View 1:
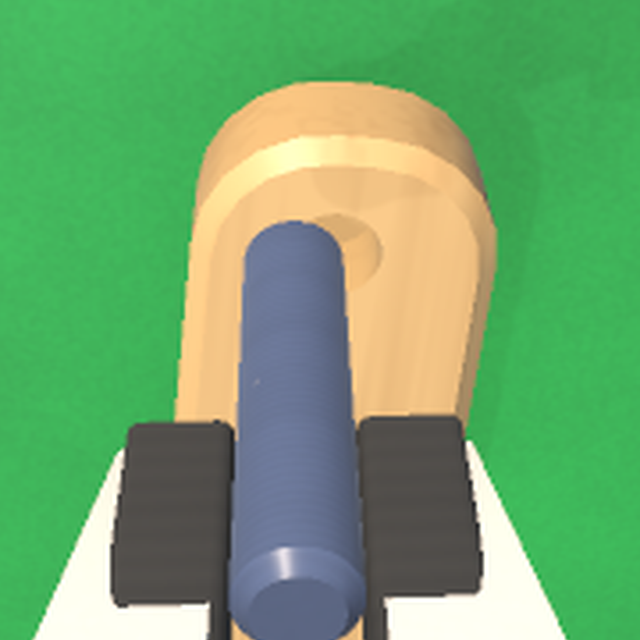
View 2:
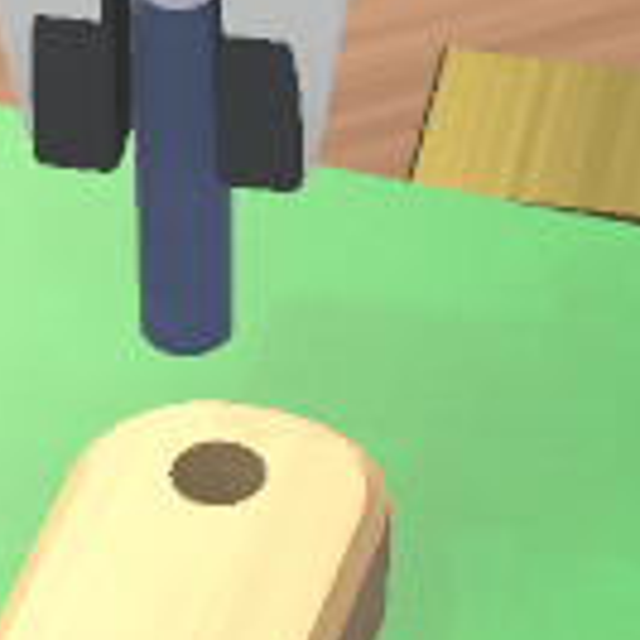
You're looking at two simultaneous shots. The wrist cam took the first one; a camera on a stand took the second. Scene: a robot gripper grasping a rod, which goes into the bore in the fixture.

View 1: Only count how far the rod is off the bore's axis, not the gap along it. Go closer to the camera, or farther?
Farther.
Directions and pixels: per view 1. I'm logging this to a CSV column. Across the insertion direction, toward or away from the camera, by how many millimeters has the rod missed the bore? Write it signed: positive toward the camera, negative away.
5.2
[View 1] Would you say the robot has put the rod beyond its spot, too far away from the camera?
No
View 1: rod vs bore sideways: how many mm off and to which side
2.9 mm, left
